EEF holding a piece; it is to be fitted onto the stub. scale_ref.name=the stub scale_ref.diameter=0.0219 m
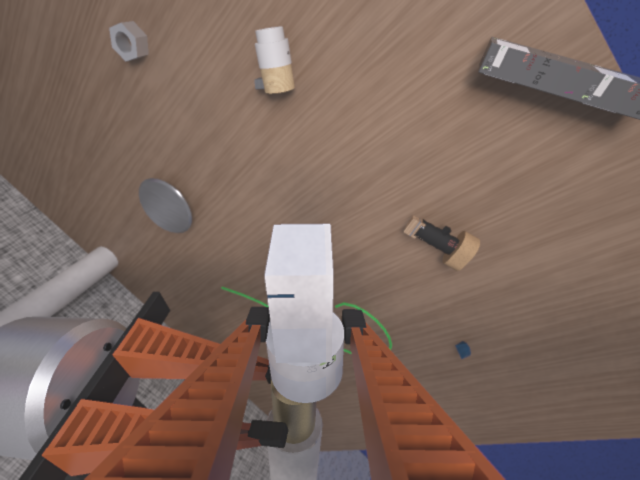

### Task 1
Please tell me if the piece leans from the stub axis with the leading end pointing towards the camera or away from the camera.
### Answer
towards
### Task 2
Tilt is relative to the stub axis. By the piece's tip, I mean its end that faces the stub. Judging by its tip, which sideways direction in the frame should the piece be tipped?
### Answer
Left
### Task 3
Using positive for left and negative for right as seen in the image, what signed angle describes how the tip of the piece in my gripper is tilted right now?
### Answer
-3°
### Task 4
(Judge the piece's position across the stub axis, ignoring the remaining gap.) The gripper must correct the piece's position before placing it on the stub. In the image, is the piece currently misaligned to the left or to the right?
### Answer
To the right
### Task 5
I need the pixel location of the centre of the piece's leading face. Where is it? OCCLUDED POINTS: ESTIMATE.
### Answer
[306, 369]
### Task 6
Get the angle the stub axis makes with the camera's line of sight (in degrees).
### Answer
31
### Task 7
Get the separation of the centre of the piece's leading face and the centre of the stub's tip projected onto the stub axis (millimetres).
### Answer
8.1
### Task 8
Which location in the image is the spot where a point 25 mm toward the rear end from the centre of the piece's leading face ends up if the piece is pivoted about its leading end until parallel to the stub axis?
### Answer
[308, 333]
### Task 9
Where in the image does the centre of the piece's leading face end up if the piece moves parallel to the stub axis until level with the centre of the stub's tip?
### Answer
[306, 379]
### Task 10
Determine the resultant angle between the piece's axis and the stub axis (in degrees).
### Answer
4
